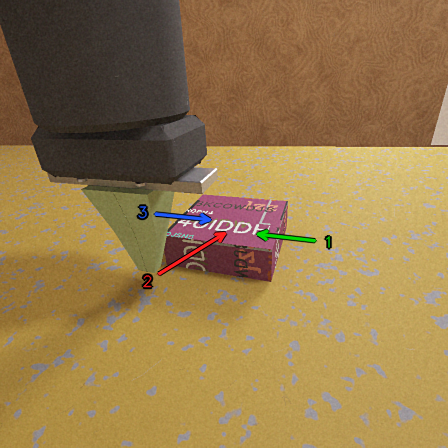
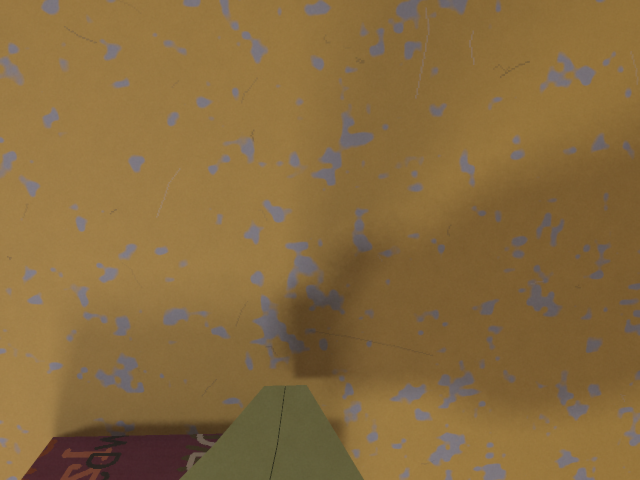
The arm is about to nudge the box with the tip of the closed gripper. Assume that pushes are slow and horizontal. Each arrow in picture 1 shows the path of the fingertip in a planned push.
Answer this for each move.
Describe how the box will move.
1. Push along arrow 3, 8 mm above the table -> It slides, and turns clockwise by about 10° (seen from above).
